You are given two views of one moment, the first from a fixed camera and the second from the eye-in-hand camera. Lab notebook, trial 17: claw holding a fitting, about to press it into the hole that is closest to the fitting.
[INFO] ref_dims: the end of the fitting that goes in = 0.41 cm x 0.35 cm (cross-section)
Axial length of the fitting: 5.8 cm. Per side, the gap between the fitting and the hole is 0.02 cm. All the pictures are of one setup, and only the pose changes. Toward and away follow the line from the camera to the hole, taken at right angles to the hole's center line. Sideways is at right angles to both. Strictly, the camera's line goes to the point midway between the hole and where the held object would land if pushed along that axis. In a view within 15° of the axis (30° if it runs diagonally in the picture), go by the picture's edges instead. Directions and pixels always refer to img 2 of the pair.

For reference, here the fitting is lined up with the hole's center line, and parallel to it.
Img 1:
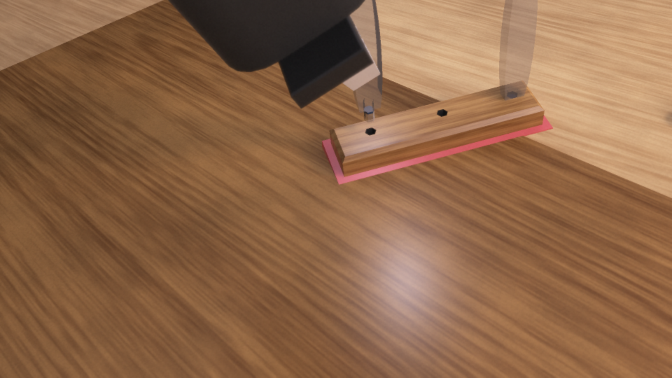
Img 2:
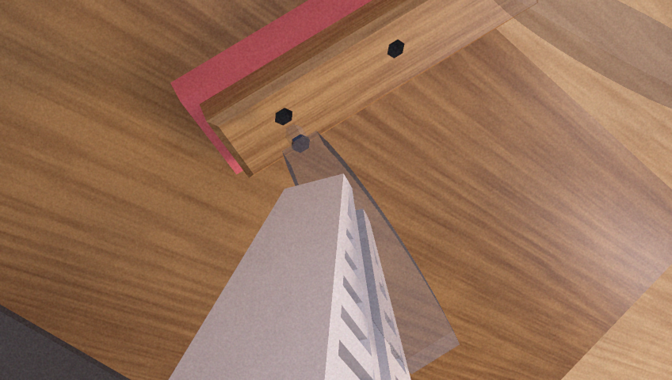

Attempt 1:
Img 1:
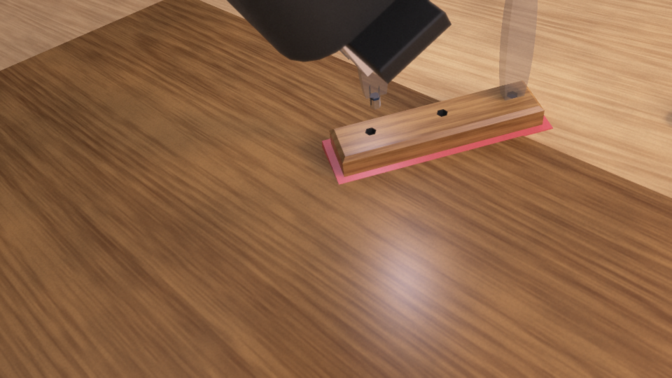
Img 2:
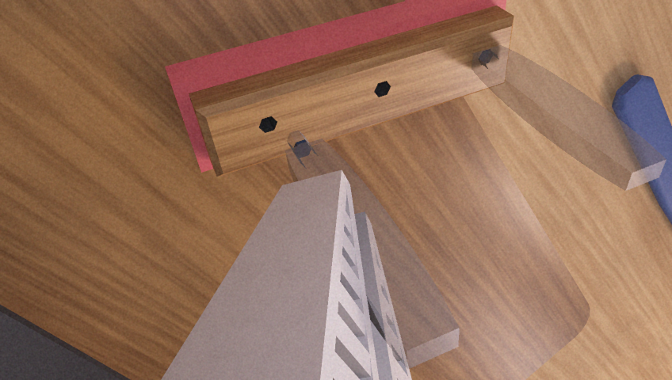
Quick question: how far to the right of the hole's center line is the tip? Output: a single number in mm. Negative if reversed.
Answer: 3.6
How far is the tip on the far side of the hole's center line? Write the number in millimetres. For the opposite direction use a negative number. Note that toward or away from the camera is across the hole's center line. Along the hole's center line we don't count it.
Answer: -0.9
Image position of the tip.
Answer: (295, 137)
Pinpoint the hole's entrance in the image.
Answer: (268, 124)
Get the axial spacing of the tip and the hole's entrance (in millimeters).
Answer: 10.3

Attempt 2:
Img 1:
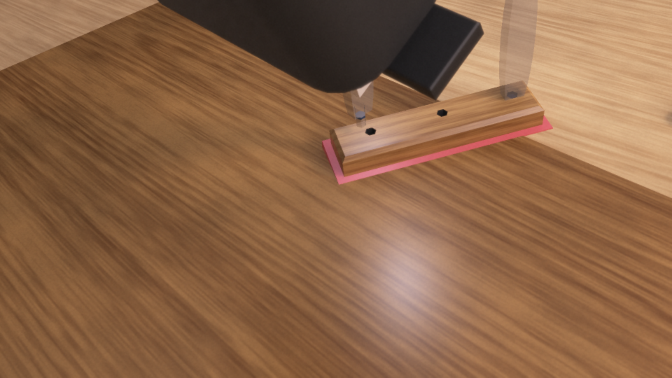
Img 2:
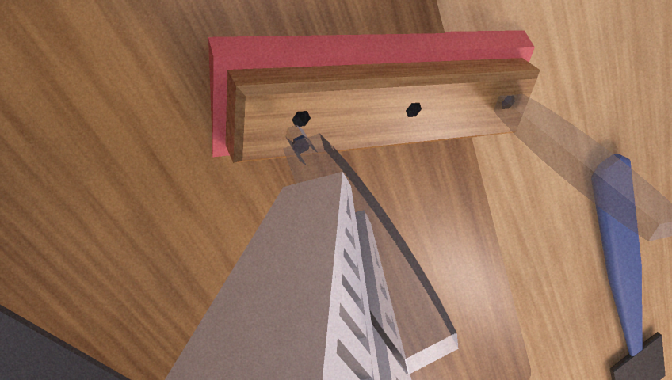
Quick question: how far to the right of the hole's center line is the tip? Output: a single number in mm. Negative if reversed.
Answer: -3.0
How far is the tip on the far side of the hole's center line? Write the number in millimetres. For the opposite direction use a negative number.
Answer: -1.8
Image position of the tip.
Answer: (293, 132)
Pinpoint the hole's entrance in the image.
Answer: (301, 118)
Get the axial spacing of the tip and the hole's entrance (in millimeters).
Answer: 5.0

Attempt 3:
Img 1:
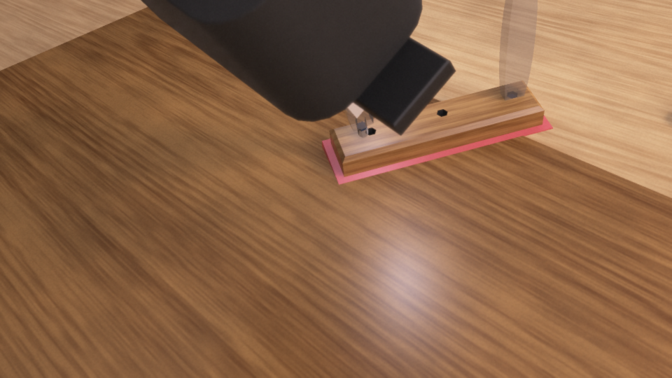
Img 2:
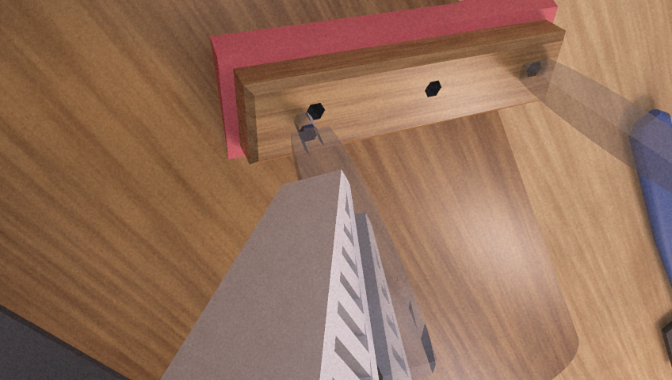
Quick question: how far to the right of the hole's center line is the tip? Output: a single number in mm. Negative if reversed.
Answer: -3.0
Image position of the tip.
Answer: (302, 118)
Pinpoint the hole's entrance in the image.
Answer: (315, 111)
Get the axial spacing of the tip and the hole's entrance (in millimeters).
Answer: 0.5

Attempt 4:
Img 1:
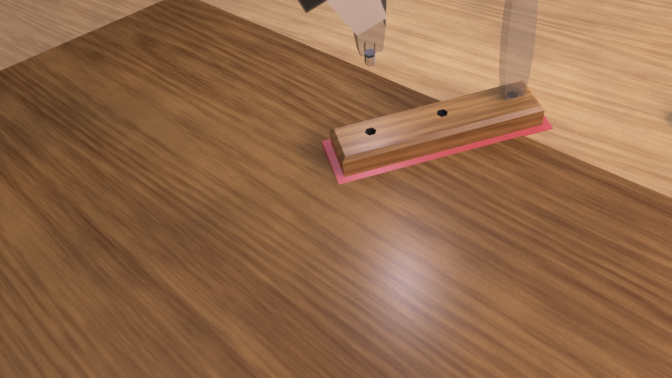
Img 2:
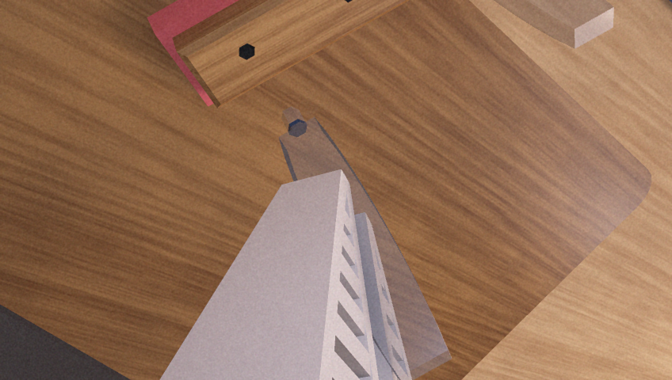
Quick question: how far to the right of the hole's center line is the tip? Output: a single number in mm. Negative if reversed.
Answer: 2.2
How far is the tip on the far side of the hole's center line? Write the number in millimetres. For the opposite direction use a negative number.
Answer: -1.4
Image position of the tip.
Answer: (289, 113)
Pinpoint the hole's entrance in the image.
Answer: (246, 51)
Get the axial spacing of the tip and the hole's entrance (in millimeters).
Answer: 31.8
